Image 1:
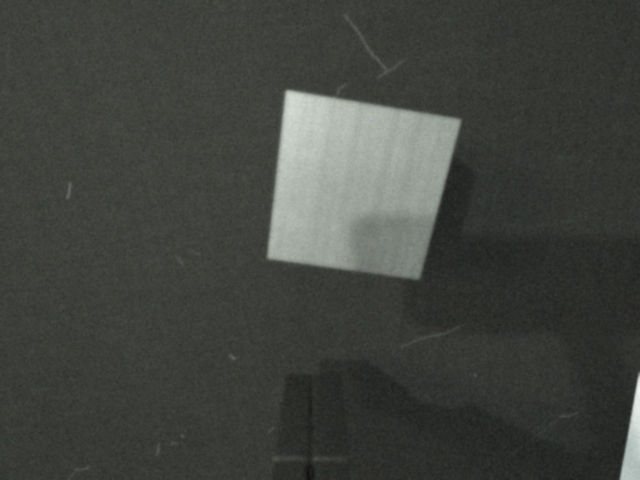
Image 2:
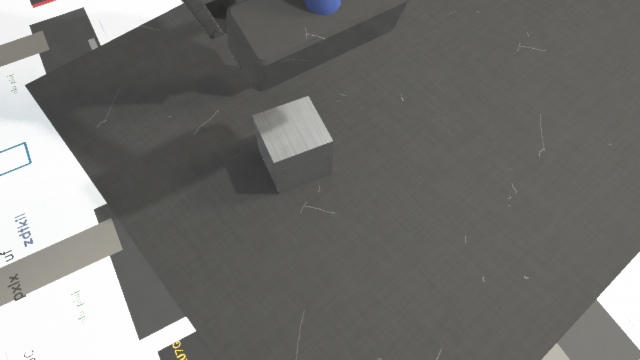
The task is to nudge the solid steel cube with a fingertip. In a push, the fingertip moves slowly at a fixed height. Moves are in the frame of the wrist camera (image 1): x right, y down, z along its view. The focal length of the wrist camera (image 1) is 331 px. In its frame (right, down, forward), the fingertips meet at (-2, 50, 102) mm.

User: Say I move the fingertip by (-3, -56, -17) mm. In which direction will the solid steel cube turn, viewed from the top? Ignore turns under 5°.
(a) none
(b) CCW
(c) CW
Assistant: c

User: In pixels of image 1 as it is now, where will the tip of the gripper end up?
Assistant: (300, 217)
